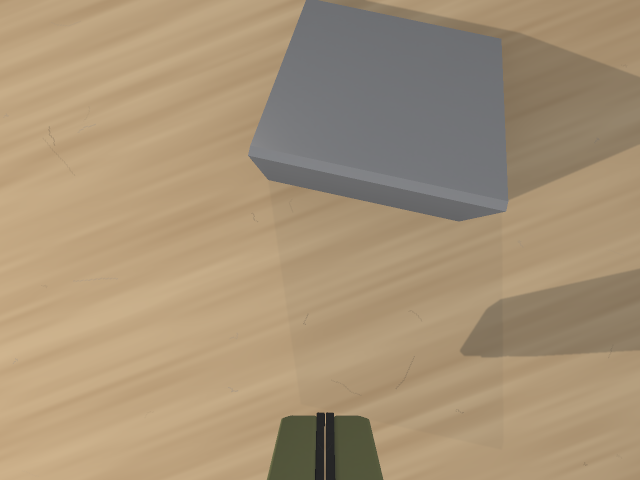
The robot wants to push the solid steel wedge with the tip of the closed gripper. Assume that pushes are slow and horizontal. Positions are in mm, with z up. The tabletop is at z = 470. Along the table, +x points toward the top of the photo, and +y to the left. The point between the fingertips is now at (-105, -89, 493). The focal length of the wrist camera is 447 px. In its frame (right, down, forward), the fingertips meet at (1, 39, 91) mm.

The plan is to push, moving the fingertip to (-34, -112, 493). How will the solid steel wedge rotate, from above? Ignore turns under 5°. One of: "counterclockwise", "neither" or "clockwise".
counterclockwise
